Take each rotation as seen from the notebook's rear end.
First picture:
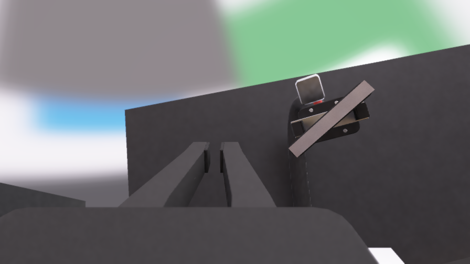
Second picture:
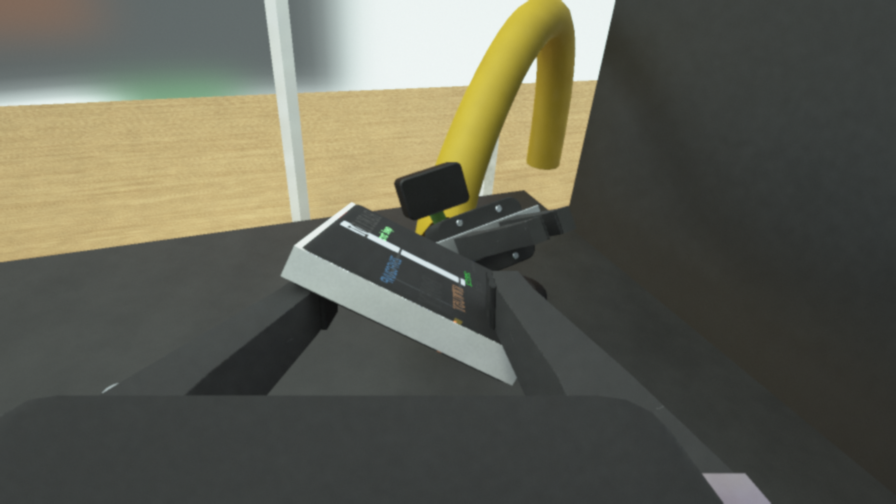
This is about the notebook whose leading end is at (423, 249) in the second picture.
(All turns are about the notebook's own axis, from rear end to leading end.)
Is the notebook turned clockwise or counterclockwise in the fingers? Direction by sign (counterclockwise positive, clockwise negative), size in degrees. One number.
-27

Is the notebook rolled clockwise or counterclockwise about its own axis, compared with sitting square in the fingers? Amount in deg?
Clockwise, 27°
